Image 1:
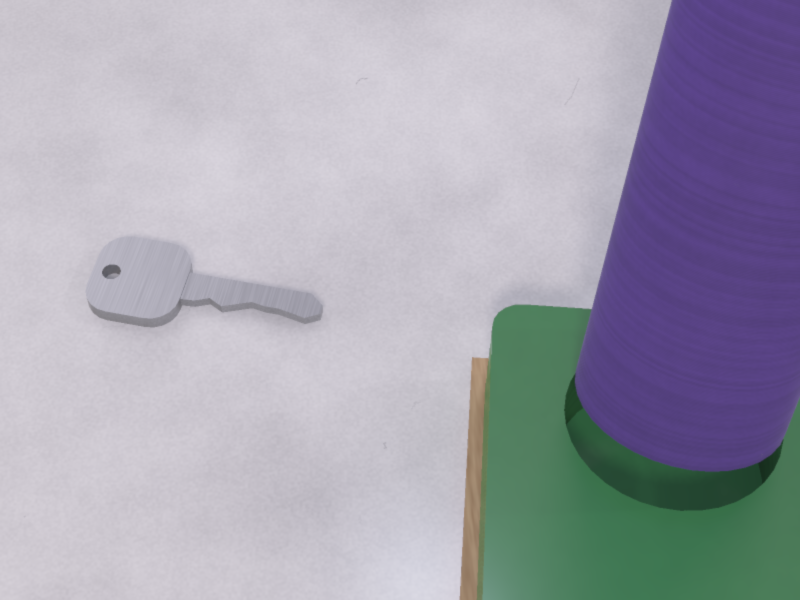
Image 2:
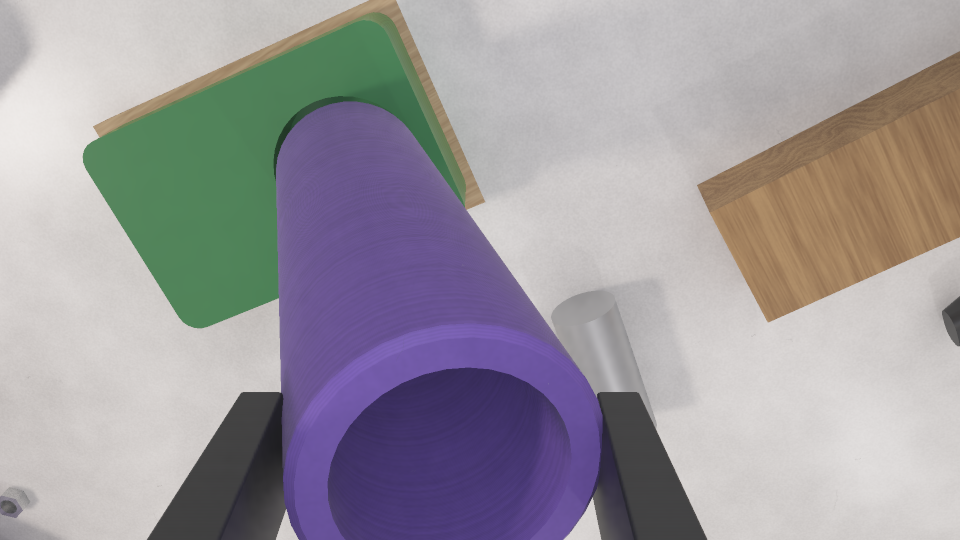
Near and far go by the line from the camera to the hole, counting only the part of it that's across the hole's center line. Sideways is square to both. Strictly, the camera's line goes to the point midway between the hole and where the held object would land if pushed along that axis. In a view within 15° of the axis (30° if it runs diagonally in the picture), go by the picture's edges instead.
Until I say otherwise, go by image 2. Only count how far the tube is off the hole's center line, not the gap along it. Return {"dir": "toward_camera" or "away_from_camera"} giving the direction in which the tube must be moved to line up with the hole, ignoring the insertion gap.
{"dir": "away_from_camera"}
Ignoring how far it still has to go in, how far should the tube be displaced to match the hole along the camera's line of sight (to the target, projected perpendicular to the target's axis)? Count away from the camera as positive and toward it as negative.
+0.9 mm
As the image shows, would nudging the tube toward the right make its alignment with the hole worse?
Yes
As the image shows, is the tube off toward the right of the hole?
Yes
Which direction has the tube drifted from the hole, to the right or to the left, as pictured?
It has drifted to the right.
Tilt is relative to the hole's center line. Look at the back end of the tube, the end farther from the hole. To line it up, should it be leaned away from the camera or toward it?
Away
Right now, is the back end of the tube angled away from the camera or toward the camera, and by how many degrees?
Toward the camera, 7 degrees
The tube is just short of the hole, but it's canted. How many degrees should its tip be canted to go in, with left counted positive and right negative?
-11°
